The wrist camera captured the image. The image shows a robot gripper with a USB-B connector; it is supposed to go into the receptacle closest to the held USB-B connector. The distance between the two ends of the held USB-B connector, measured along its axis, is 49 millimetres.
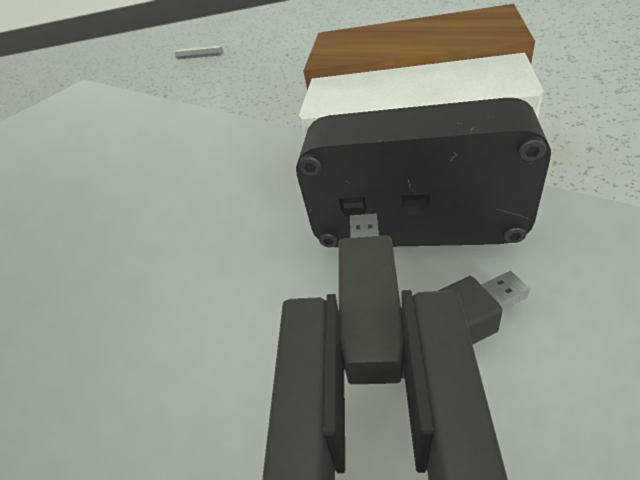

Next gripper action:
Tilt the USB-B connector's back end 7° to the left, pivoting on its tip. Twist it 4° anticlockwise, as seen from its back end. Move the USB-B connector 3.9 mm to the left and 1.3 mm away from the viewer. Then guide it straight in.
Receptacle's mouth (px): (353, 207)
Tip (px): (363, 222)
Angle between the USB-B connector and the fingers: 0°
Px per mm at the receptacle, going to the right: 3.1
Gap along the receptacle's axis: 8.2 mm
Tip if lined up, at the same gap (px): (350, 224)
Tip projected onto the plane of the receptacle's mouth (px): (365, 205)
